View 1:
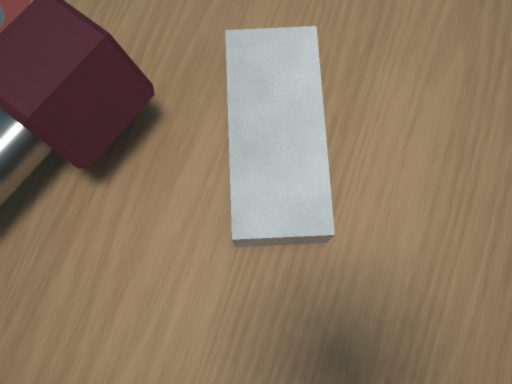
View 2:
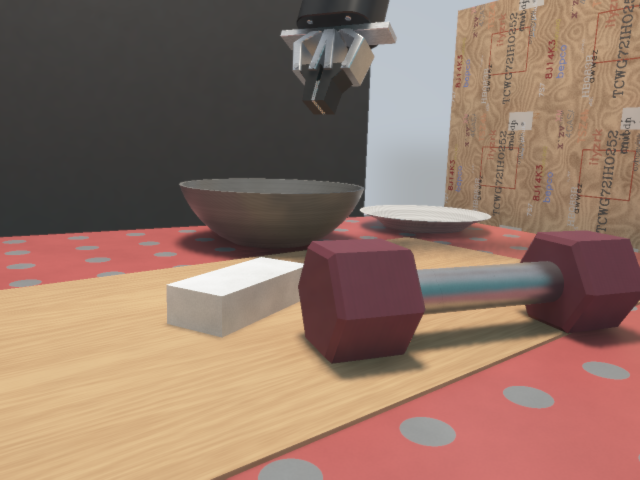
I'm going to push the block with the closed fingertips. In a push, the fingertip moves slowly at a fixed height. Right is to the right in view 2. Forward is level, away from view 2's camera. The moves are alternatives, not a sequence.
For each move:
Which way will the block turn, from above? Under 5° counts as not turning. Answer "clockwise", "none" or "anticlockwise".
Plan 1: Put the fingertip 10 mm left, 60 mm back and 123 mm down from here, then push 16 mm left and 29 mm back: none
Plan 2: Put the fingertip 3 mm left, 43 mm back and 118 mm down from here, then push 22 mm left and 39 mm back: none
